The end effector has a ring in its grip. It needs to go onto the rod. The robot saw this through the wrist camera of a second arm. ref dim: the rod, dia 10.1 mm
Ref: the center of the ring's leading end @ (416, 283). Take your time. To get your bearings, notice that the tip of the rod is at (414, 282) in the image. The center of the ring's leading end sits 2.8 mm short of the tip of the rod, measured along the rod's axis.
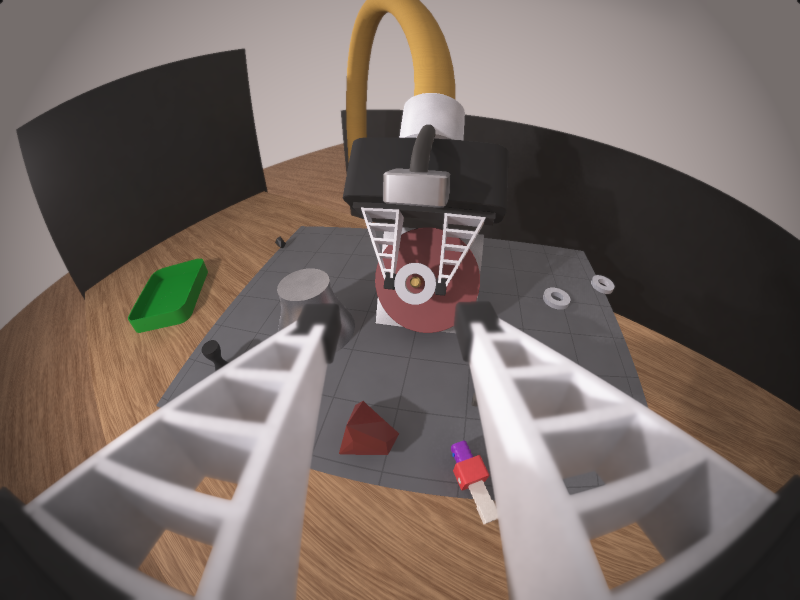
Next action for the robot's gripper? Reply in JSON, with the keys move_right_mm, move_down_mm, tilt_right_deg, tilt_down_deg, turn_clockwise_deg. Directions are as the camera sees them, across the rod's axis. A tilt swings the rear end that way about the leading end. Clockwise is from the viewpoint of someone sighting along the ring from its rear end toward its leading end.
{"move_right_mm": -1.3, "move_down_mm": -1.0, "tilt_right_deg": 0, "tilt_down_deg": 0, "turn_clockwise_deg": 0}

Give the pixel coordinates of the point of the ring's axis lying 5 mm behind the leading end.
(415, 283)

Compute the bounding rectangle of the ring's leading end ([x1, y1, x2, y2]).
[396, 263, 436, 303]

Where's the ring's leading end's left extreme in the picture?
(395, 283)

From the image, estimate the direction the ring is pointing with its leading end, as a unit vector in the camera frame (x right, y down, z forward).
[0.18, -0.09, 0.98]

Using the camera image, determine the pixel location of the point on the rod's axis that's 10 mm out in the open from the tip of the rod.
(413, 282)

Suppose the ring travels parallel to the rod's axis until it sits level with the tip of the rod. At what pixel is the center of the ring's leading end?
(416, 283)

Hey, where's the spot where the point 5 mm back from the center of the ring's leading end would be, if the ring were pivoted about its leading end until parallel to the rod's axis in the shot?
(415, 283)

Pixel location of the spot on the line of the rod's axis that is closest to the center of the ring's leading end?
(414, 282)
